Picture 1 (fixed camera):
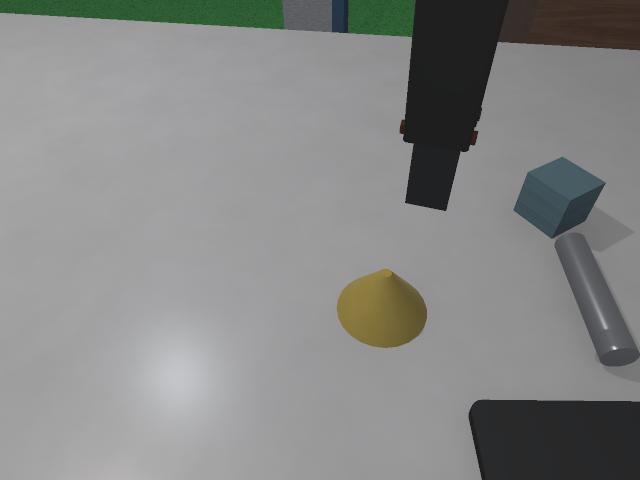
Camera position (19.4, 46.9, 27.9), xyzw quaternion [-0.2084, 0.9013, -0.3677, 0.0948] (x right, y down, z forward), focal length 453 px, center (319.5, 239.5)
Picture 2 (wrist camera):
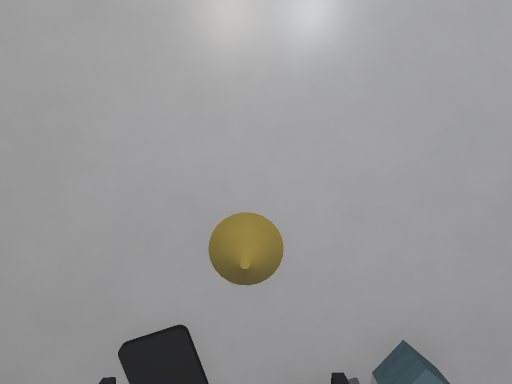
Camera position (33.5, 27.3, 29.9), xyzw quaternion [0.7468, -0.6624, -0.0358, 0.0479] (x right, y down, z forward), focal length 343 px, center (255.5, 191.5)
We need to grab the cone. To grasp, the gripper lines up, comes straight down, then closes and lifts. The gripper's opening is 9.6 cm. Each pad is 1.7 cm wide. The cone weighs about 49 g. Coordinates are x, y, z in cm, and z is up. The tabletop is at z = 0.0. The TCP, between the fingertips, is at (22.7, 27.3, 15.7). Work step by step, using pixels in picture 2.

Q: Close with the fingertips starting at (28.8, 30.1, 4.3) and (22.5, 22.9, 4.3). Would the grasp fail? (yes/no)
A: Open fingertips: (208, 208) and (292, 298)
Their height above the table: 4.3 cm
Way in: clear.
Between the pads: nothing. They close 0.2 cm short of it.
Answer: yes
